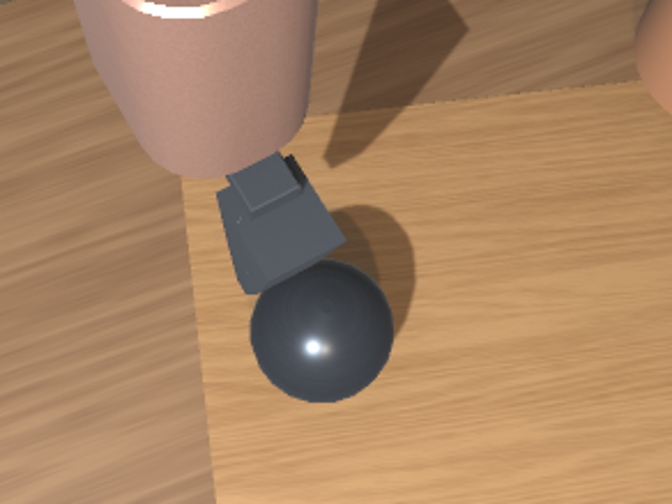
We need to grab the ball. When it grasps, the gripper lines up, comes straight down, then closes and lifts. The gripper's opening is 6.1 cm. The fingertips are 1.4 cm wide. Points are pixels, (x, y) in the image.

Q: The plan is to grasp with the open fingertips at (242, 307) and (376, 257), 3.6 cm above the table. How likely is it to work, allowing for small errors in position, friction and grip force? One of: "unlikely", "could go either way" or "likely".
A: could go either way
